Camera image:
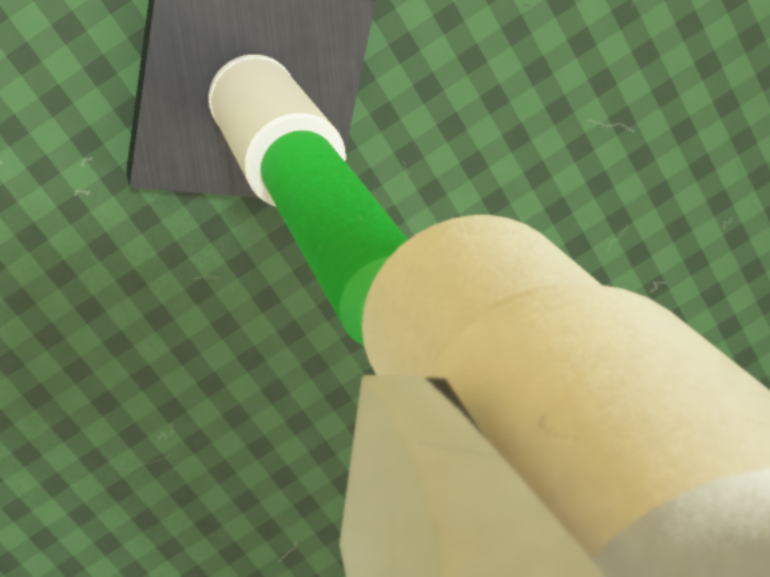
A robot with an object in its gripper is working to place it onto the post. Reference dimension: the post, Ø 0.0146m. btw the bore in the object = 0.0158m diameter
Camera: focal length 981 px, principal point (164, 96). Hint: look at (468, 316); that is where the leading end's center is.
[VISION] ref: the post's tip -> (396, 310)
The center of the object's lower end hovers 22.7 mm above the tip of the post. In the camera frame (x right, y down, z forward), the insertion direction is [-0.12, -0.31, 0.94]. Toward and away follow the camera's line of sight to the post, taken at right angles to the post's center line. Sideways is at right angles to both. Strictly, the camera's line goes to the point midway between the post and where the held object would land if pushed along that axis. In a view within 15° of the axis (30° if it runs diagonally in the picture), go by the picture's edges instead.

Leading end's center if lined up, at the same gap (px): (464, 412)

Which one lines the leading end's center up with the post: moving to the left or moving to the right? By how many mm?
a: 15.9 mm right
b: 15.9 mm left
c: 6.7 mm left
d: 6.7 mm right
c

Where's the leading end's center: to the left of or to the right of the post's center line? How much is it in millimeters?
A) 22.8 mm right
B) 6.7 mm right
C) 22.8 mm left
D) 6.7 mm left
B
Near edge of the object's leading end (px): (411, 236)
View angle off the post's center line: 36 deg

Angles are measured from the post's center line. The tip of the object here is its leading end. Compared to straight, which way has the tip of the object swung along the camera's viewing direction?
Away from the camera
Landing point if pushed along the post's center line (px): (397, 227)

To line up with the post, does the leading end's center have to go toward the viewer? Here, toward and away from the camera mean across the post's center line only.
No

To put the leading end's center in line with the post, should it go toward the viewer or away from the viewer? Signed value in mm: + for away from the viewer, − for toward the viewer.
10.6
